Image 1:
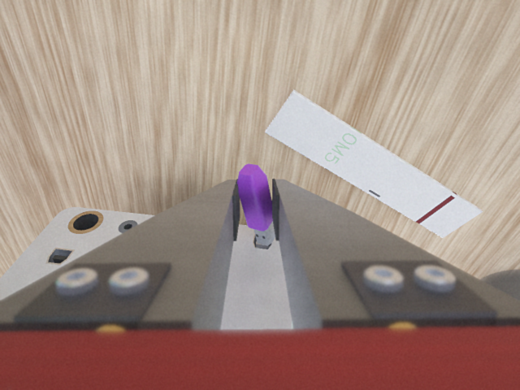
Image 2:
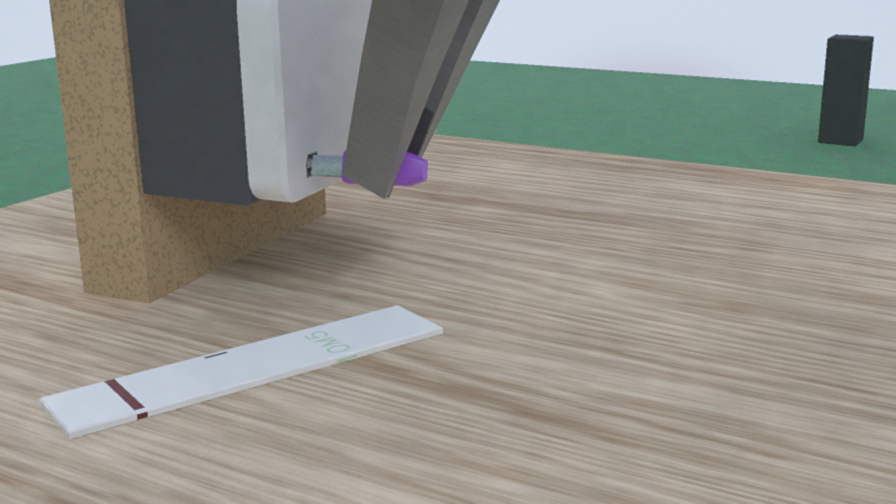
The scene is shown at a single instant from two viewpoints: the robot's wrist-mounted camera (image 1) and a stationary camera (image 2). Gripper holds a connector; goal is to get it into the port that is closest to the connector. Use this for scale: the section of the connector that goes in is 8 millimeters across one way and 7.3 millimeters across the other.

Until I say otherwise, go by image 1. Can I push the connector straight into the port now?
Not yet. Tilt the connector's tail end 10 degrees right, pivoting on its tip. Roll it 19 degrees counterclockwise, as seen from its tail end. Move the connector 1.7 mm left. Then slide it straight in.

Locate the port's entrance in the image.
[262, 241]

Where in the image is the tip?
[265, 239]

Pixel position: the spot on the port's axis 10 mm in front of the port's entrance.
[262, 227]

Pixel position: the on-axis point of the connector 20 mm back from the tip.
[258, 208]

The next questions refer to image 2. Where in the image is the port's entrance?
[312, 164]

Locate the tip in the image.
[315, 165]

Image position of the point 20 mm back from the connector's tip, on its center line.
[367, 167]

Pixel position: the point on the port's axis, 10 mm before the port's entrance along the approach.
[336, 166]

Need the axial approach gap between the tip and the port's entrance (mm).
2.0

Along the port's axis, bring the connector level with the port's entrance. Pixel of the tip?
[310, 165]

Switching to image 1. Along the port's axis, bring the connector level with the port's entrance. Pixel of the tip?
[265, 242]
